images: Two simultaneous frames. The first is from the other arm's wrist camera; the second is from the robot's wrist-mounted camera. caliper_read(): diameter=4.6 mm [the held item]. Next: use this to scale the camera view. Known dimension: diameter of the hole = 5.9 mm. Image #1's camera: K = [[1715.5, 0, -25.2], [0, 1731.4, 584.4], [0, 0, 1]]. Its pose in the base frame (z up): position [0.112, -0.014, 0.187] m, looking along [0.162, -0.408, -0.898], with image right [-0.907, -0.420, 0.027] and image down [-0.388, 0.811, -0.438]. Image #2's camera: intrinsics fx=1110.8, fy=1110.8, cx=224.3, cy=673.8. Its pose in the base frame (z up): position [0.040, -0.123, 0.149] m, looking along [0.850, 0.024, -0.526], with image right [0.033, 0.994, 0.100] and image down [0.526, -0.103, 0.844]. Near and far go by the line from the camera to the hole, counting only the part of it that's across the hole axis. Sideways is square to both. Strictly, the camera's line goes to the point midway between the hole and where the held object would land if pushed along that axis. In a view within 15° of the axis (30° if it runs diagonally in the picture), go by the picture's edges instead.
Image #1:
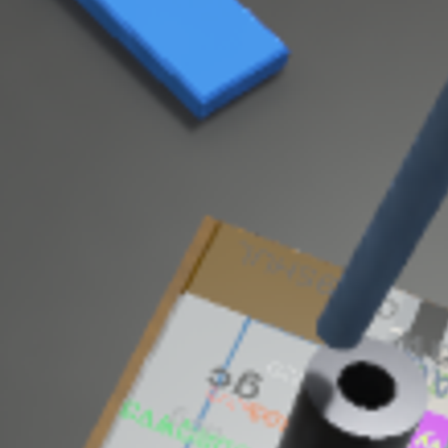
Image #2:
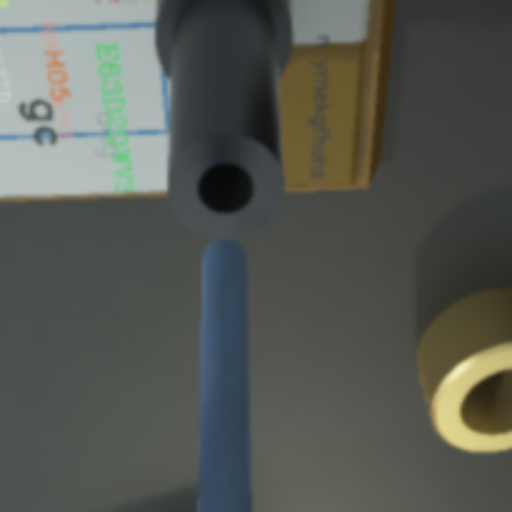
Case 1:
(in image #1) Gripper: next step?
Swing the held item's back end 6° to the left, pivoting on its leading end. Move the held item 4.5 mm to the right. Then push it straight in.
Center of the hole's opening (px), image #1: (367, 385)
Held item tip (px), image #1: (338, 331)
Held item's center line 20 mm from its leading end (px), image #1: (418, 190)
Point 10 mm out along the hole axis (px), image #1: (395, 319)
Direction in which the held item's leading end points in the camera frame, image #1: [-0.16, 0.47, 0.87]
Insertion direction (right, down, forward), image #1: [-0.07, 0.51, 0.86]
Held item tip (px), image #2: (224, 258)
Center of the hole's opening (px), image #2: (225, 188)
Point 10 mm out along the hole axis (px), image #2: (226, 251)
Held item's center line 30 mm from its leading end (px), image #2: (224, 450)
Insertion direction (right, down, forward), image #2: [-0.01, -0.85, 0.53]
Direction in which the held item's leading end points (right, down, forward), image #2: [0.00, -0.79, 0.61]
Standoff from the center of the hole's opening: 5.4 mm
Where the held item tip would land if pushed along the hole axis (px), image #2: (224, 226)
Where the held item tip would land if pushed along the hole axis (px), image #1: (325, 366)
